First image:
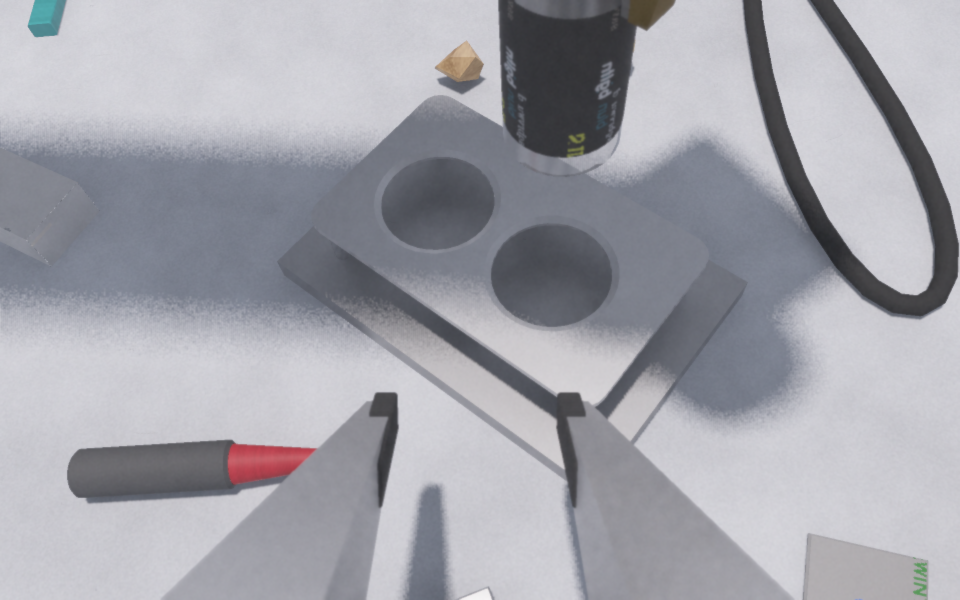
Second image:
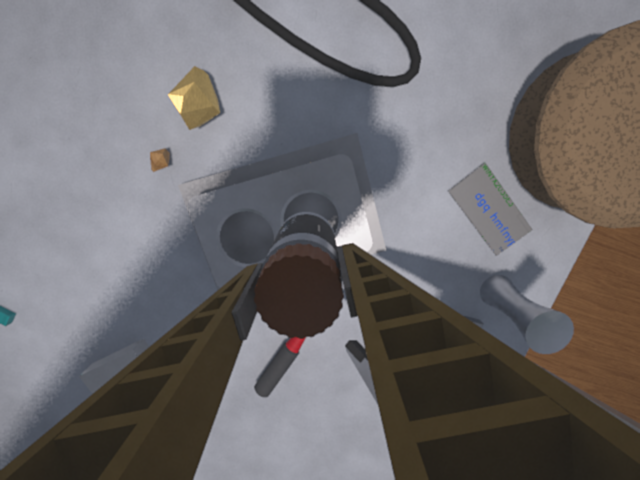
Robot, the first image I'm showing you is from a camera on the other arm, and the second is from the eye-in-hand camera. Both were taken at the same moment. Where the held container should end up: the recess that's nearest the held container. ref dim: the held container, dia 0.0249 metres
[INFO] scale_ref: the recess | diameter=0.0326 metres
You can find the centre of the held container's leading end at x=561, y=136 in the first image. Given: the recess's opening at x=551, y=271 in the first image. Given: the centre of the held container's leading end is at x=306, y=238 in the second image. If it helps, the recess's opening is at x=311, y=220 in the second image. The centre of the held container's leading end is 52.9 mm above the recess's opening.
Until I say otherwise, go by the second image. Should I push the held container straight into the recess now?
Yes. It's lined up and straight, so slide it straight in.
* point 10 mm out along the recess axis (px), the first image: x=551, y=251
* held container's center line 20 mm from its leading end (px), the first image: x=565, y=67
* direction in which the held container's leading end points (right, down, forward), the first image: [0.05, 0.49, 0.87]
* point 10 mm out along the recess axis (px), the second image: x=310, y=223
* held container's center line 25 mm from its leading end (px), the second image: x=304, y=254
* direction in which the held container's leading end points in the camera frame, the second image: [0.00, -0.24, 0.97]
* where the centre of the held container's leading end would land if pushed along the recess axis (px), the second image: x=310, y=217
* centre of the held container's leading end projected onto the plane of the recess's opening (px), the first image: x=556, y=265

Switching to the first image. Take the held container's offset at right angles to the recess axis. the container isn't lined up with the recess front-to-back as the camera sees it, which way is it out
back, away from the camera

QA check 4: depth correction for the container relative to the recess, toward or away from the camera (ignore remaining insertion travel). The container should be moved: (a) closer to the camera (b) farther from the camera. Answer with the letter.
a
